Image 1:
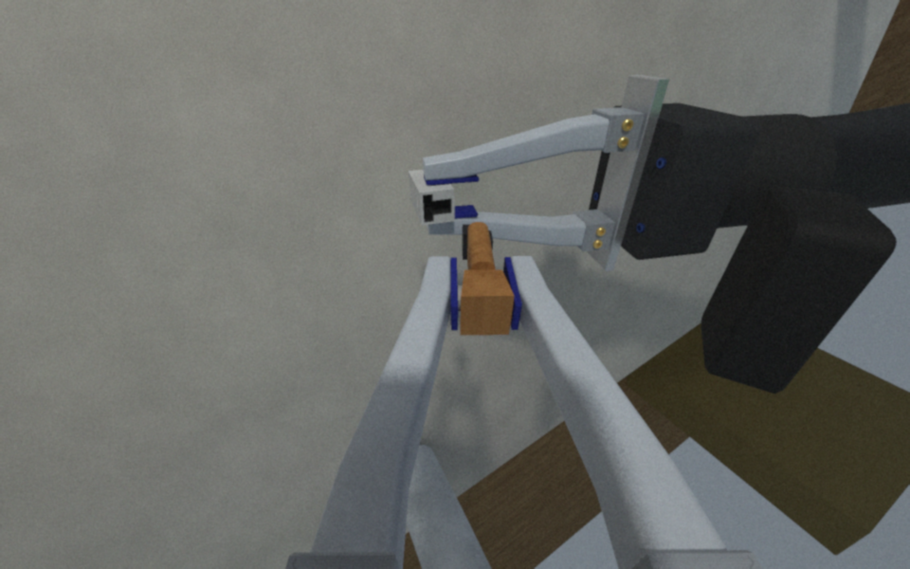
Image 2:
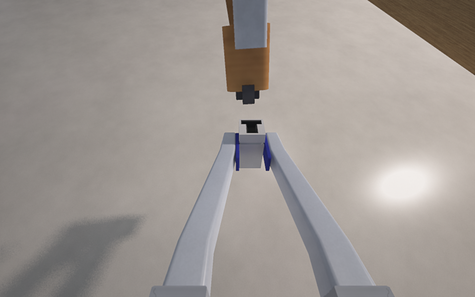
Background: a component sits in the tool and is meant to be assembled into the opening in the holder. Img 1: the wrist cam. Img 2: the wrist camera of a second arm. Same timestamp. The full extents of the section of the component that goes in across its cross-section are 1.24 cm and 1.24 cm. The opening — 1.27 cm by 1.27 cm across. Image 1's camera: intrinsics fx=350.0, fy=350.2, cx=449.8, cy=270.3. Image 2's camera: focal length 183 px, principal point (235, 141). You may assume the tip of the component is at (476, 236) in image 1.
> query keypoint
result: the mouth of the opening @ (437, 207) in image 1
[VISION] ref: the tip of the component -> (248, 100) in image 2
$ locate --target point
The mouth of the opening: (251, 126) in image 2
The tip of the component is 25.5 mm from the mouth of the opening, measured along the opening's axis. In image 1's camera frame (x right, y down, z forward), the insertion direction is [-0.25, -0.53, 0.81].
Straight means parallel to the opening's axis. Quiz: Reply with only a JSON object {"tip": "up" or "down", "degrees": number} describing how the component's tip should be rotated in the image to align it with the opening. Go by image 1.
{"tip": "down", "degrees": 4}
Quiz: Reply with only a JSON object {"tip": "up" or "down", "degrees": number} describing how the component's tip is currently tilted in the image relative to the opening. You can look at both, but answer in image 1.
{"tip": "up", "degrees": 4}
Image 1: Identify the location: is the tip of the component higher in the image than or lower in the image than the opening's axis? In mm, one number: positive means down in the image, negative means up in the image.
+4
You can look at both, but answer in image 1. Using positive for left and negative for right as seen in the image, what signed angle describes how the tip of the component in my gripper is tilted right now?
-15°
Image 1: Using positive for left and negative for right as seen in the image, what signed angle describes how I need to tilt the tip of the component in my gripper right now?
15°
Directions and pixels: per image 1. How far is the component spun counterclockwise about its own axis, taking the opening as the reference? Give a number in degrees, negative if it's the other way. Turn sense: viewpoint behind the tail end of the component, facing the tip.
0
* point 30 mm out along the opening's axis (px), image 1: (454, 235)
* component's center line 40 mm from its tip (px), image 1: (483, 297)
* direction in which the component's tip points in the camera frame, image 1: [0.00, -0.60, 0.80]
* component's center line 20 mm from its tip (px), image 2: (246, 58)
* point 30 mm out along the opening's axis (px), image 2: (255, 83)
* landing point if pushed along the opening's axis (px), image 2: (246, 137)
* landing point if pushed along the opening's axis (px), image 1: (460, 212)
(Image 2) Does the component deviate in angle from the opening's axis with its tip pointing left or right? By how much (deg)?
right, 5°
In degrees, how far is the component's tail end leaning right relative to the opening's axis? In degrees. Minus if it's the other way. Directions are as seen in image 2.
-5
